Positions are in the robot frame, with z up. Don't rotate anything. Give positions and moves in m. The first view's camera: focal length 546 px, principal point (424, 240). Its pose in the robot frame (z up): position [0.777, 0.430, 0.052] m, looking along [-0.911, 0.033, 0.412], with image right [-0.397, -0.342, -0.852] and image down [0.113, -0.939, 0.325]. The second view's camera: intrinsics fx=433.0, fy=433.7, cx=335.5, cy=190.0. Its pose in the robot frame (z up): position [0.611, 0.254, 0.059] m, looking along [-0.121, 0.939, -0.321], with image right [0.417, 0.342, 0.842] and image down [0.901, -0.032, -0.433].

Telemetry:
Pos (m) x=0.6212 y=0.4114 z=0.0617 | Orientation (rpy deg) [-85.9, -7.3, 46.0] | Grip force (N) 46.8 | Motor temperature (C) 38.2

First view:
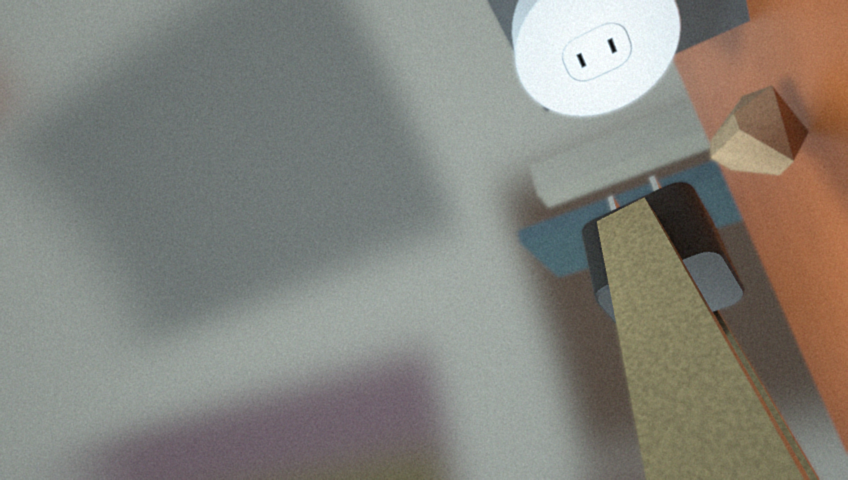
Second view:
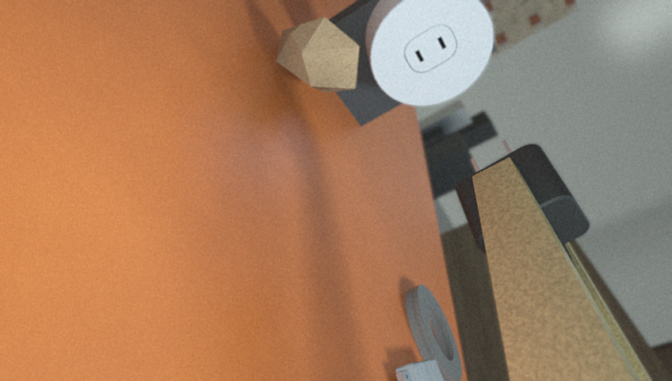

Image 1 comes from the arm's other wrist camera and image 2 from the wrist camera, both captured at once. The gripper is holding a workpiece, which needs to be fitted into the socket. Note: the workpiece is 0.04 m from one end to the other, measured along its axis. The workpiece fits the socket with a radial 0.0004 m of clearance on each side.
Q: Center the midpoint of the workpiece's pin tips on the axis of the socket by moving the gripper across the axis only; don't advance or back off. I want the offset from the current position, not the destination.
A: x=-0.0022 y=-0.0023 z=-0.0020
